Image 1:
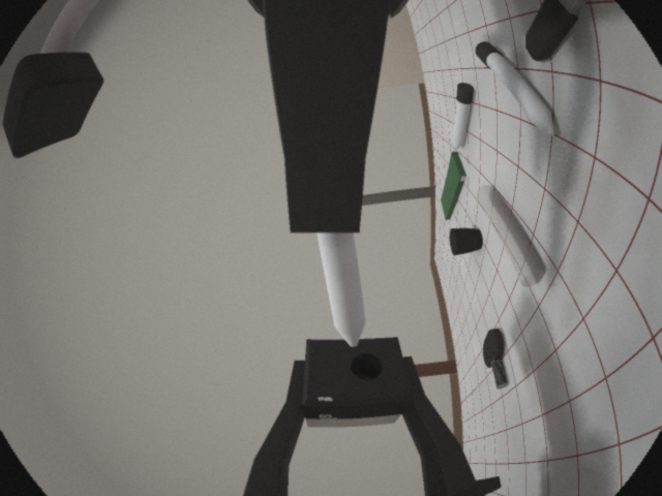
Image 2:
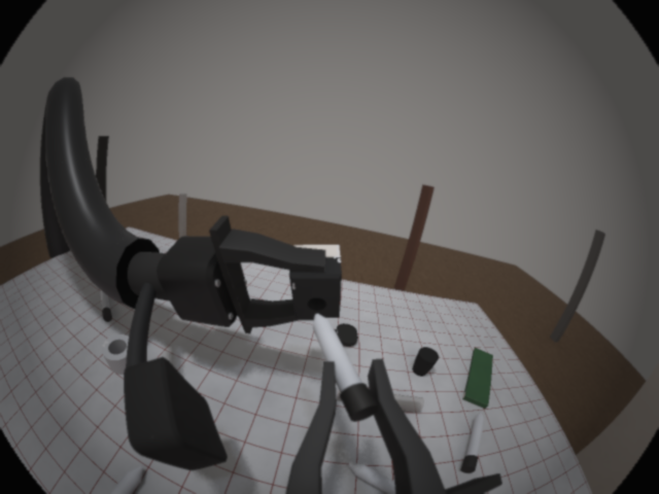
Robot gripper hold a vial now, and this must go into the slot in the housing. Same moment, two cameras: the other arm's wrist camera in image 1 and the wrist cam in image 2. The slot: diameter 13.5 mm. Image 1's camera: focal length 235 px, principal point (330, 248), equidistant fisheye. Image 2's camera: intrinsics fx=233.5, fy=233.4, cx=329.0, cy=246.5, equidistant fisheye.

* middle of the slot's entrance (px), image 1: (366, 366)
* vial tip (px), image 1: (353, 344)
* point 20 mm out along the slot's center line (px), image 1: (373, 338)
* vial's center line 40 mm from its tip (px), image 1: (336, 238)
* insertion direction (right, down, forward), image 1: [-0.01, 0.86, 0.51]
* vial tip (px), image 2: (317, 315)
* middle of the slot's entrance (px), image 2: (316, 304)
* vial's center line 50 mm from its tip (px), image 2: (346, 377)
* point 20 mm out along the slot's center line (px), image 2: (316, 327)
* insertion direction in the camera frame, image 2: [-0.02, -0.55, 0.83]
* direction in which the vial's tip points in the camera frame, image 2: [-0.31, -0.37, 0.87]
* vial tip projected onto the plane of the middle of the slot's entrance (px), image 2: (317, 297)
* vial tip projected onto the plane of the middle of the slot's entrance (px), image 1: (350, 365)
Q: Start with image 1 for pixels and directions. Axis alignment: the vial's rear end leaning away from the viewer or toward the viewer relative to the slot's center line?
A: away
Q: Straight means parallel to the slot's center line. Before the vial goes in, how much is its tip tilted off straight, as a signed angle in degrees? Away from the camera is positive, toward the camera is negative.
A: -14°
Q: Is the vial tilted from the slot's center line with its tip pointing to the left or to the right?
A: right
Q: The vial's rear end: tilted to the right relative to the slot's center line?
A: no
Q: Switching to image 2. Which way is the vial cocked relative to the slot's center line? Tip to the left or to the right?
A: left
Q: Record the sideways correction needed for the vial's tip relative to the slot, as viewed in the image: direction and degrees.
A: Right, 16°
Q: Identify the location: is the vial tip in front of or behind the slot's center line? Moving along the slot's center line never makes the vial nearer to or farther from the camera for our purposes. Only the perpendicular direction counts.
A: in front
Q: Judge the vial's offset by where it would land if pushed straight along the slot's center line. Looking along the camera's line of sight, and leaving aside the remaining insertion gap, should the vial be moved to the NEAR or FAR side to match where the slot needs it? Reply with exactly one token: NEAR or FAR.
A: FAR
